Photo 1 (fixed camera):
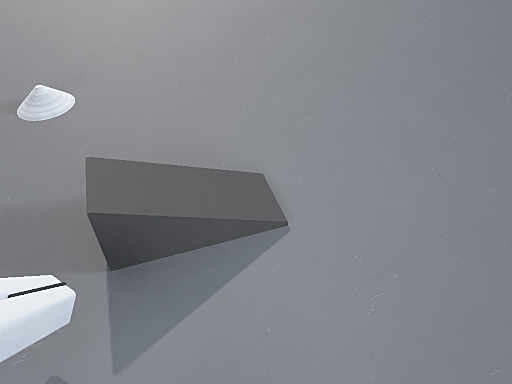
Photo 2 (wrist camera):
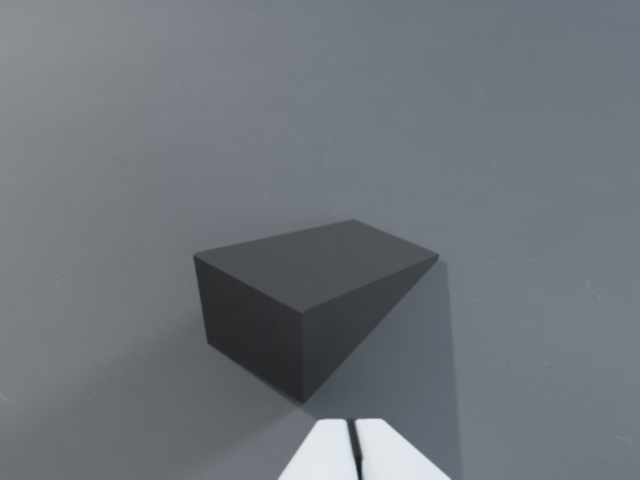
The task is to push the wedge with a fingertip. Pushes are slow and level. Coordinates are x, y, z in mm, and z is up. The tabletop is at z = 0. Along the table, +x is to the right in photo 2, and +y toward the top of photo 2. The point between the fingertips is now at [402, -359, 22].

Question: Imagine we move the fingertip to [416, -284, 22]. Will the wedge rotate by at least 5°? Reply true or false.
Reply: true

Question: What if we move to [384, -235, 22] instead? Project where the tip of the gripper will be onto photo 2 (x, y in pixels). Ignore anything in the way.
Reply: [295, 189]
